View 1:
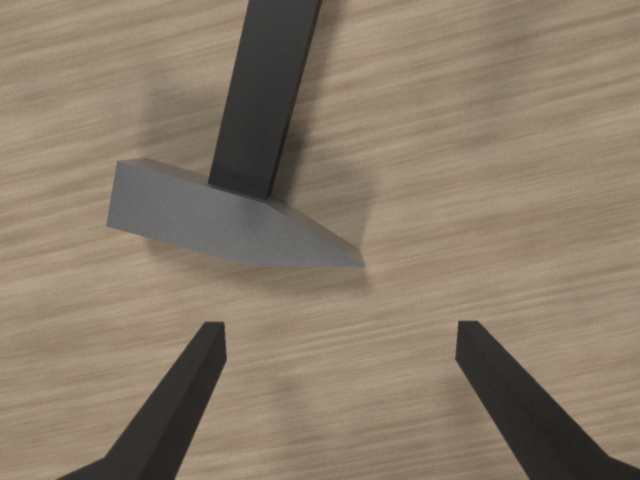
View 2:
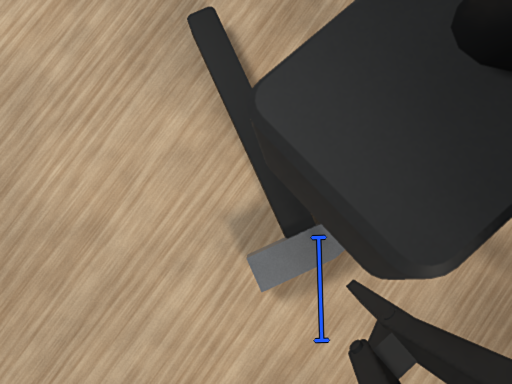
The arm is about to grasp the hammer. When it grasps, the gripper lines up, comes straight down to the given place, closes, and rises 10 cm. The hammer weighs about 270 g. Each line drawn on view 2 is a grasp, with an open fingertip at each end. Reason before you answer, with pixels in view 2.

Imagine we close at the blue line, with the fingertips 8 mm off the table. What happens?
Open fingertips: (318, 237) and (321, 340)
Way in: a finger hits the hammer at (312, 238).
Answer: A finger hits the hammer on the way in.
